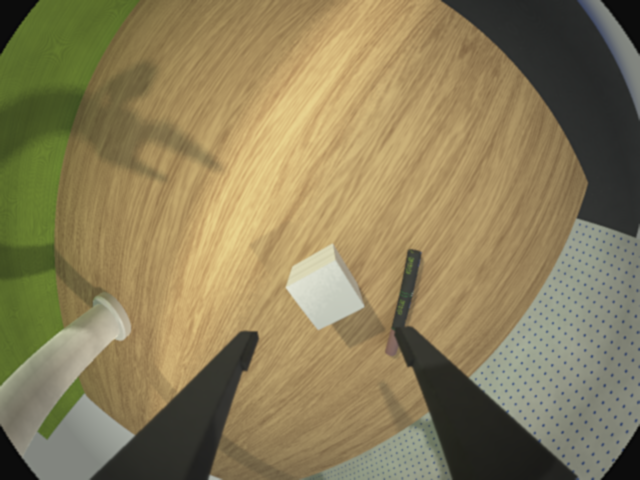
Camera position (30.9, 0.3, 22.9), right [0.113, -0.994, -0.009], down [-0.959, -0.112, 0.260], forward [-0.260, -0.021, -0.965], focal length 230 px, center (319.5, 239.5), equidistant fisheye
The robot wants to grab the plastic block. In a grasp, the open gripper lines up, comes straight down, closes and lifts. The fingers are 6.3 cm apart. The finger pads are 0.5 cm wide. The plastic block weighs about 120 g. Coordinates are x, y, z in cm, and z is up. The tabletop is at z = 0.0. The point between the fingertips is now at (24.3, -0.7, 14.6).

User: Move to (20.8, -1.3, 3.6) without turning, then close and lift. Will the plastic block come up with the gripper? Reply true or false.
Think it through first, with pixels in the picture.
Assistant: Open fingertips: (293, 291) and (359, 289)
Their height above the table: 3.6 cm
Way in: clear.
The fingers overlap it by 1.4 cm from their tips.
Width at the pads: 5.9 cm
Once gripped, the pads press on it about 30° from head-on.
Weight: about 120 g
Center of mass: (325, 285), 0.1 cm horizontally from the middle of where it's gripped
The pads can hold that.
Answer: true

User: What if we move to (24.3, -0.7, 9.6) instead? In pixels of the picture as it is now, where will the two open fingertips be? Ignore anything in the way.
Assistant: (277, 287) and (373, 284)

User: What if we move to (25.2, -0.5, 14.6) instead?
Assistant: (253, 317) and (395, 313)
